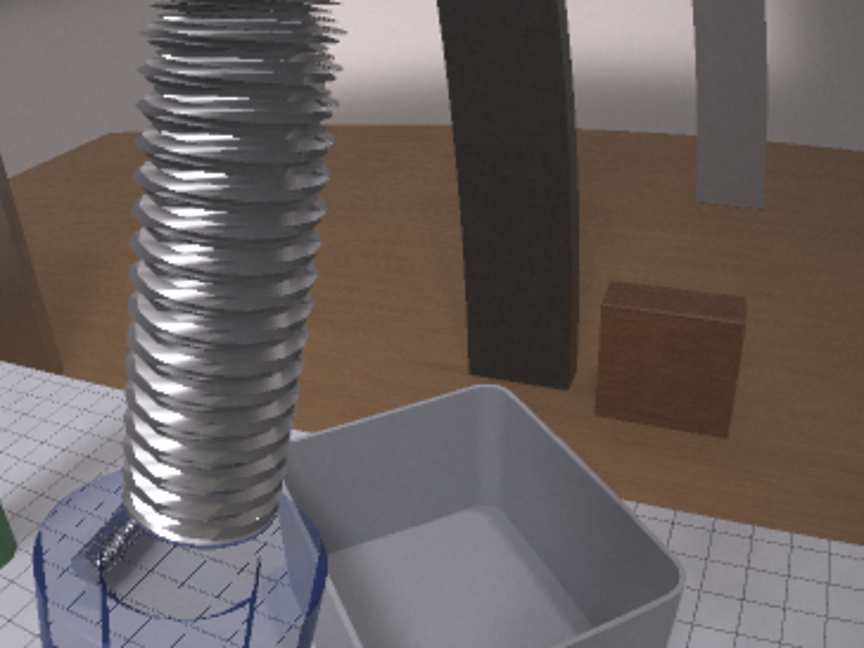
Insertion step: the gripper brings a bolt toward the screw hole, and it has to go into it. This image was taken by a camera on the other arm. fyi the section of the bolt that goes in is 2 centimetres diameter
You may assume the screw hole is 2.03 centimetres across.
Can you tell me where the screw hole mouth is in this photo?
(180, 548)
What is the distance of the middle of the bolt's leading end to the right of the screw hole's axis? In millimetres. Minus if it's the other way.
2
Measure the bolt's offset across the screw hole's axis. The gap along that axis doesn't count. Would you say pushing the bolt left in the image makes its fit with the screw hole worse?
No
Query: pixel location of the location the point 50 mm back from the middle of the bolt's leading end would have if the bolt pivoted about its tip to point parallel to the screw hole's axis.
(224, 85)
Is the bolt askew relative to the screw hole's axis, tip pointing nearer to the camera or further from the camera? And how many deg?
Nearer, 0.8 deg
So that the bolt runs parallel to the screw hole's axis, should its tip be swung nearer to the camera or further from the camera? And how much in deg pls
Further, 0.8 deg
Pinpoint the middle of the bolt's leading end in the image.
(200, 500)
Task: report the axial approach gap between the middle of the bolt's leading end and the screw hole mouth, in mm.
6 mm
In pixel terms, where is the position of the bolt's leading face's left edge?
(128, 494)
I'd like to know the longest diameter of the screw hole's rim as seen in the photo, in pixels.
163 px
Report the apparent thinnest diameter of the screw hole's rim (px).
109 px
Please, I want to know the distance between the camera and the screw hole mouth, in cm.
10.1 cm
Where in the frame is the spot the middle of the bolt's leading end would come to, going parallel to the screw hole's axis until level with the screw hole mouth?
(198, 533)
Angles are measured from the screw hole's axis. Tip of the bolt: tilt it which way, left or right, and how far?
1.6° to the right
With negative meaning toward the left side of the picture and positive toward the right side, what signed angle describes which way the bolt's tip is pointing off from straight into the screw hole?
-1.6°
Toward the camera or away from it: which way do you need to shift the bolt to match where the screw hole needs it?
Toward
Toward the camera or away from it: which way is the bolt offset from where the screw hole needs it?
Away
